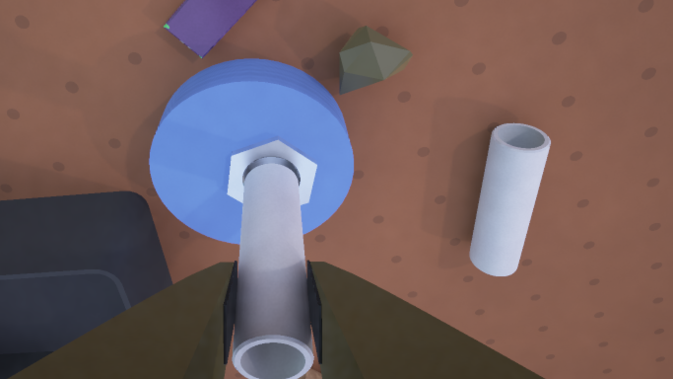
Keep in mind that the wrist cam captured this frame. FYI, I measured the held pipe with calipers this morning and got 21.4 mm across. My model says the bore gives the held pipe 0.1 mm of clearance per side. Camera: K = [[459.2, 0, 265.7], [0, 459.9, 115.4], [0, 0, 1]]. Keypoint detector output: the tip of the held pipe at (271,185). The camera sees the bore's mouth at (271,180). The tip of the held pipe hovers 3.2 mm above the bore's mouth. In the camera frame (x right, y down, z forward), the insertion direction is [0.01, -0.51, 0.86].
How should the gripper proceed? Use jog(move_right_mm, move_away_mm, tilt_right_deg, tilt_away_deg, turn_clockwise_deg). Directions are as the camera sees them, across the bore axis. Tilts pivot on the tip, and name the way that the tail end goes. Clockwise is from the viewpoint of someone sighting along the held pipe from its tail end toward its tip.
jog(0.0, 0.0, 0, 0, 0)
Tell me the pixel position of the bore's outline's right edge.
(298,179)
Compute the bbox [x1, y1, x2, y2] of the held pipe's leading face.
[244, 163, 298, 205]
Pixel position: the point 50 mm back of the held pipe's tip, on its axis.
(272,292)
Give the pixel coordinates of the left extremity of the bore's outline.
(244,180)
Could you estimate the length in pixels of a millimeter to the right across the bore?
2.5
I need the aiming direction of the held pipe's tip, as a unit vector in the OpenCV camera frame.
[0.00, -0.52, 0.86]
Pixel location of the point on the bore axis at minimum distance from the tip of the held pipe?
(271,185)
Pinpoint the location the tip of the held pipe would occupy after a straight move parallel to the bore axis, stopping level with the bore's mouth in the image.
(271,180)
